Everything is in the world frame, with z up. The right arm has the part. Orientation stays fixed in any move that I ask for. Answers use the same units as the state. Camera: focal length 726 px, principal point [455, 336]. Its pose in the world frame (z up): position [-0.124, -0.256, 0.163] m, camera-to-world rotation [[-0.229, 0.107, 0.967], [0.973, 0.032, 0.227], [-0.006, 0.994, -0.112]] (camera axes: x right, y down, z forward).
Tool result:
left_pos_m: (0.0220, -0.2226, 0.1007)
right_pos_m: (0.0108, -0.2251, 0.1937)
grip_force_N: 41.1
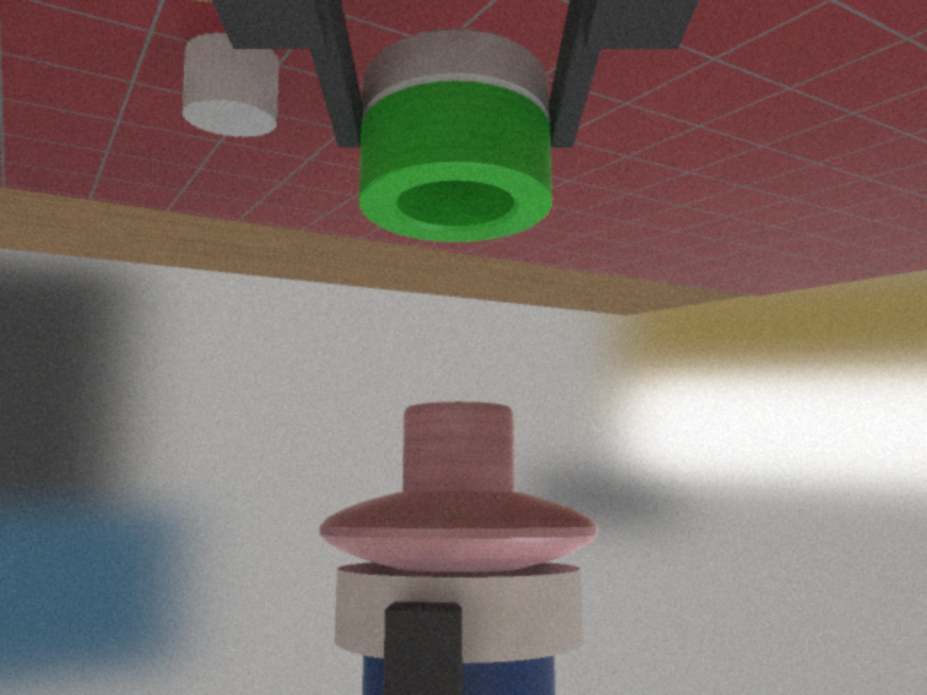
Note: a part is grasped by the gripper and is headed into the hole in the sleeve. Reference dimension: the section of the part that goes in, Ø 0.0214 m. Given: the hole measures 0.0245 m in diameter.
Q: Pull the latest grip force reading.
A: 41.1 N
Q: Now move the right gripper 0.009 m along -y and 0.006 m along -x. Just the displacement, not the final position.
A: (-0.0060, -0.0090, 0.0000)
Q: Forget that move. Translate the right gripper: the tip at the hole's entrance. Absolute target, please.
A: (0.0161, -0.2248, 0.1519)
